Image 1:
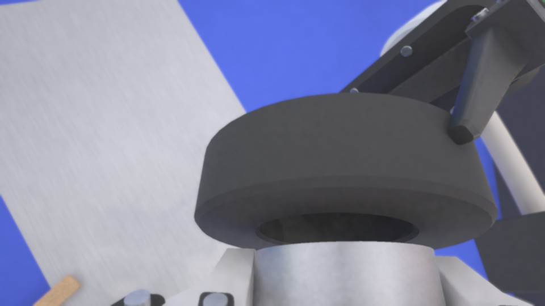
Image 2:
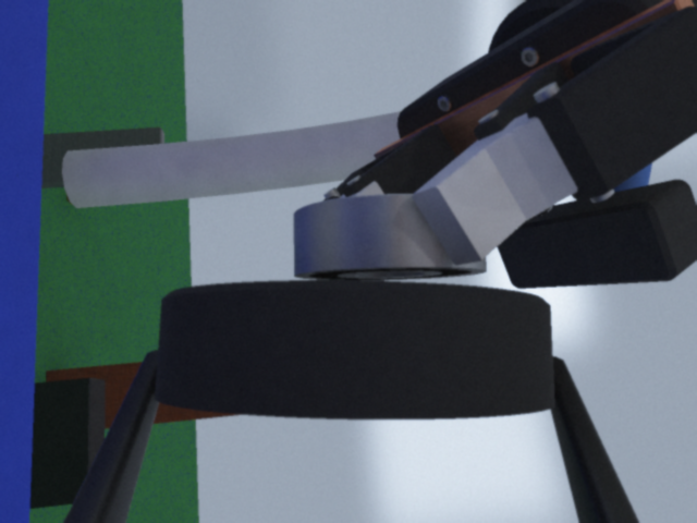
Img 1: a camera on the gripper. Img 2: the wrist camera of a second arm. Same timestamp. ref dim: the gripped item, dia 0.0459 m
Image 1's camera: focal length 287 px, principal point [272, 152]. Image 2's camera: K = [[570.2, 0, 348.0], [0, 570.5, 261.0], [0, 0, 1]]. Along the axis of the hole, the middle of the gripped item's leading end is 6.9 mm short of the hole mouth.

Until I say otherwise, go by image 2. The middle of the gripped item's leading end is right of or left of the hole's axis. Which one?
right
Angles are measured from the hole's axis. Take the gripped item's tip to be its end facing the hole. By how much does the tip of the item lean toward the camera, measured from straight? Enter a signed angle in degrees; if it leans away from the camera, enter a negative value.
-3°
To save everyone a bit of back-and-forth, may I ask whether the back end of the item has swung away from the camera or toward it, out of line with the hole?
Toward
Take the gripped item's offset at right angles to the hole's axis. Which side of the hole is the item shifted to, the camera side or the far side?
The far side, 5 mm.
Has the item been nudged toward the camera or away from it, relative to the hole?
Away from it
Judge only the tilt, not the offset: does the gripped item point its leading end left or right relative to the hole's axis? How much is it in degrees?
right, 2°
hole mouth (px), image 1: [333, 236]
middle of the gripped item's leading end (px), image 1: [338, 254]
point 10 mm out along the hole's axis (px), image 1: [335, 270]
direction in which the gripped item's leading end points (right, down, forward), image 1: [0.01, -0.90, 0.43]
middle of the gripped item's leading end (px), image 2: [389, 274]
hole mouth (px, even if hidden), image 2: [357, 301]
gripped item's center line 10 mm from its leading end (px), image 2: [388, 233]
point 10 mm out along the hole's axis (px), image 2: [358, 258]
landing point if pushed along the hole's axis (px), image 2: [389, 303]
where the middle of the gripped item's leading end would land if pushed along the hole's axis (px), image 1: [337, 228]
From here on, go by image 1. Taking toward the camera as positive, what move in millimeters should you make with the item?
-9 mm
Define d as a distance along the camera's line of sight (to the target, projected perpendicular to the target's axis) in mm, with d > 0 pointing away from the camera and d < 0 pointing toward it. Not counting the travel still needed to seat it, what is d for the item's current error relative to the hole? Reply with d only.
-9
